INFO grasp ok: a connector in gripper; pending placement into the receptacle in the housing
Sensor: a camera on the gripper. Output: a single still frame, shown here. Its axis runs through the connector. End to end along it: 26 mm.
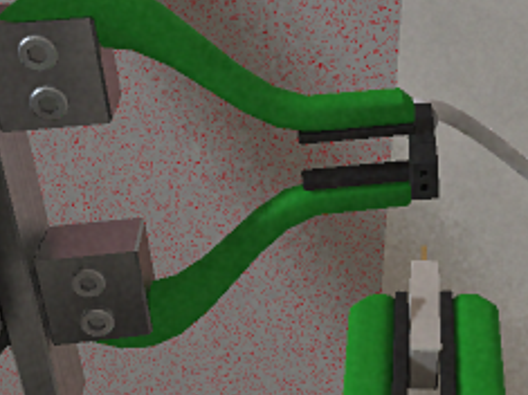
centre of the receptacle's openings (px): (424, 180)
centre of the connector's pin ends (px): (423, 255)
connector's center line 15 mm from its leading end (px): (423, 316)
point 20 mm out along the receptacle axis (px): (429, 240)
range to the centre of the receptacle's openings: 15.3 cm
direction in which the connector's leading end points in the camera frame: [-0.02, -0.44, 0.90]
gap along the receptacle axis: 23.2 mm
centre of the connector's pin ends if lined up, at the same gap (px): (430, 252)
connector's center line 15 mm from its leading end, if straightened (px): (427, 315)
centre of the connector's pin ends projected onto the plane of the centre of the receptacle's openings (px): (418, 184)
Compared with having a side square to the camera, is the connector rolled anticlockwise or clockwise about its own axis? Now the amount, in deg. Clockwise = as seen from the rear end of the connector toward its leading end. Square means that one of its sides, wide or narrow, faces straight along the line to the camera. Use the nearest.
Hard to tell from this view: probably between 16 deg clockwise and 13 deg anticlockwise. I'd look again from closer, or from another side.
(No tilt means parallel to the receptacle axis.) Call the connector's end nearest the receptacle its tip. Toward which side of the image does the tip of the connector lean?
Right
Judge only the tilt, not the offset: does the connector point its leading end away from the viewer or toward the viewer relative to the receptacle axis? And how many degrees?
0 deg
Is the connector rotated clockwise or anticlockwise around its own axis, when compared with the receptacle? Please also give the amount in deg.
Unclear from this view: somewhere between 25 deg clockwise and 4 deg anticlockwise. A closer look or another angle would help.
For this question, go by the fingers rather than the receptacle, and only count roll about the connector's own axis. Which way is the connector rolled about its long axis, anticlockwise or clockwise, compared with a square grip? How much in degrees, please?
Unclear from this view: probably between 13 deg clockwise and 16 deg anticlockwise. I'd look again from closer, or from another side.
